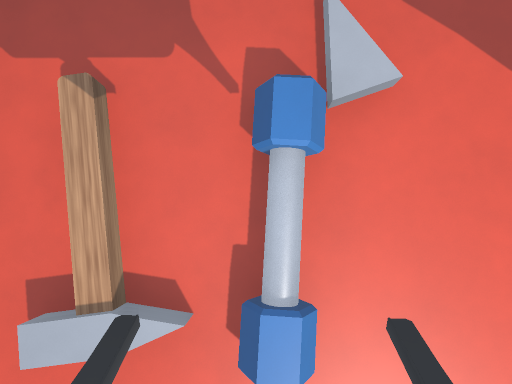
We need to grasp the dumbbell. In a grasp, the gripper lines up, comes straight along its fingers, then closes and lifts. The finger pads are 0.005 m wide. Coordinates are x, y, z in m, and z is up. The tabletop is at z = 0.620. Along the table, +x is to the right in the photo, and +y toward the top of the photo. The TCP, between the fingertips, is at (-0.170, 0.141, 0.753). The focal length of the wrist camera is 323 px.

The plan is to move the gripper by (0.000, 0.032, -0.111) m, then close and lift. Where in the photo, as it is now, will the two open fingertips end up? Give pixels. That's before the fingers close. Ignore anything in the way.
(203, 219) and (320, 220)

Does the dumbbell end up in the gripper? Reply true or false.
true
